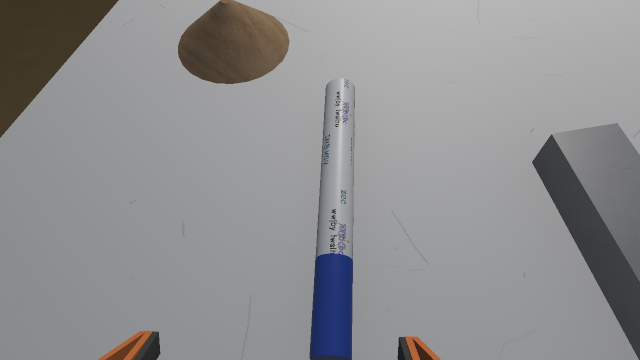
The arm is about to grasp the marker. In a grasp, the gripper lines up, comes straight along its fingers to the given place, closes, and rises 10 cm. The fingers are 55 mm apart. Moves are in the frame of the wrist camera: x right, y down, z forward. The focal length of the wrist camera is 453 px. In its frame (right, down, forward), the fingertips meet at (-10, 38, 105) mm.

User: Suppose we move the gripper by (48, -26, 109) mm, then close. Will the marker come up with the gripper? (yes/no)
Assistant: no
